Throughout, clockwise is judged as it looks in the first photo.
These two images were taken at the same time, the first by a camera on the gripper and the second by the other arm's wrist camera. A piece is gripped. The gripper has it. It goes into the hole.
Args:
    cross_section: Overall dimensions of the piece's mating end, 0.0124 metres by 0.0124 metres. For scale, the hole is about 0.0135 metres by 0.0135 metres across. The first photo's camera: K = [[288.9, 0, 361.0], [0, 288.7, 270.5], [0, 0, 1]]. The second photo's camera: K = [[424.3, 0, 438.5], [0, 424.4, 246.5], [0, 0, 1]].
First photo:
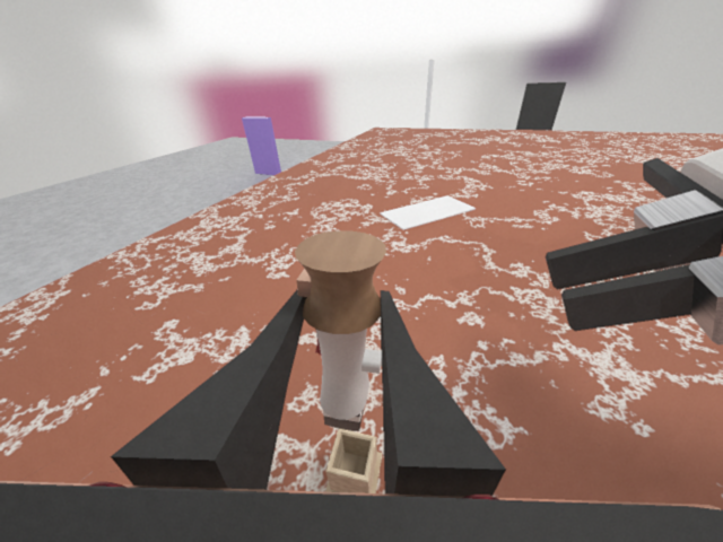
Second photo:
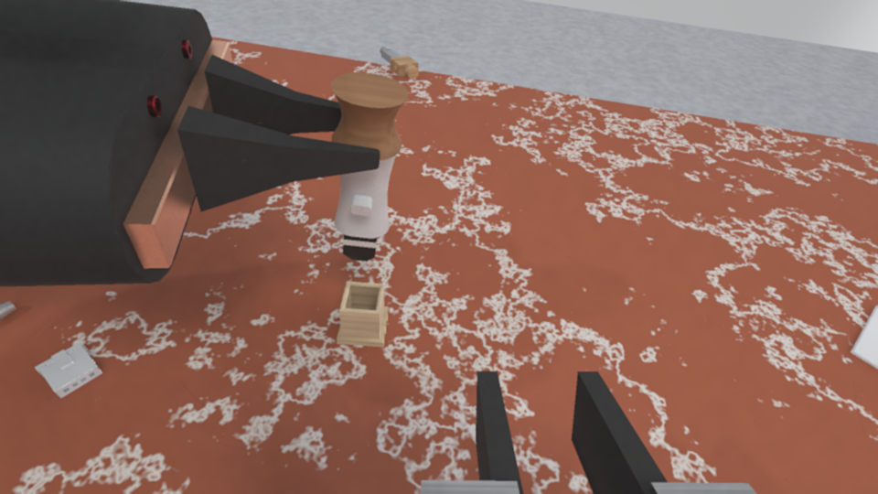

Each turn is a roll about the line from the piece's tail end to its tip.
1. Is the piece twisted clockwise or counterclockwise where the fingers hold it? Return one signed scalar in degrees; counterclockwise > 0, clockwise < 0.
-9

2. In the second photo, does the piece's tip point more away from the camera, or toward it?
away
